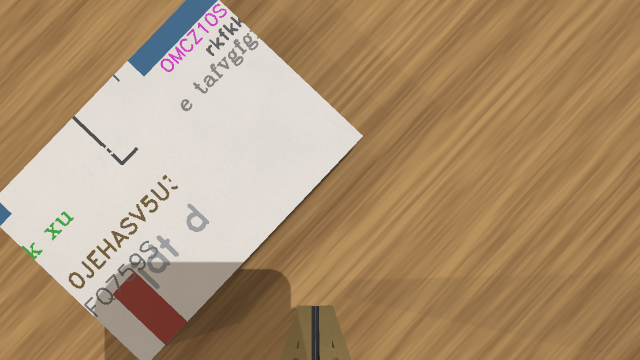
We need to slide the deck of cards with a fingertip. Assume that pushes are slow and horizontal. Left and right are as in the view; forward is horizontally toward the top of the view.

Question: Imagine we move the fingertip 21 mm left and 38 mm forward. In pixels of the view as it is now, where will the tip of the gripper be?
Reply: (246, 186)

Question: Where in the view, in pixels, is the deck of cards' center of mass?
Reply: (181, 174)

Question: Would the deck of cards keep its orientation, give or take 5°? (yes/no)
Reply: no
